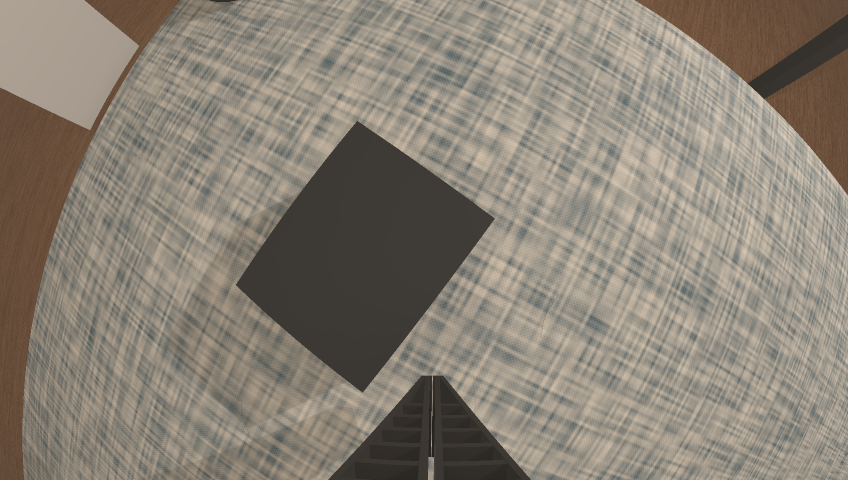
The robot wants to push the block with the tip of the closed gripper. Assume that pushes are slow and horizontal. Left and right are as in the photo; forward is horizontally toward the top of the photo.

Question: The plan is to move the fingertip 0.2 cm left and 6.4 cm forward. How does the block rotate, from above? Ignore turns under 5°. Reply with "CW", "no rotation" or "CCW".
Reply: CCW

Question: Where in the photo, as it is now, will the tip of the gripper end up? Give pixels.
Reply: (425, 211)

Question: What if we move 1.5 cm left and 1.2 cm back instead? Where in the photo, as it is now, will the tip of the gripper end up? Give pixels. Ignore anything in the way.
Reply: (389, 428)

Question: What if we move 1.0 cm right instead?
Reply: (462, 398)

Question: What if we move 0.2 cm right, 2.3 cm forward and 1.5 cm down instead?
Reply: (437, 326)
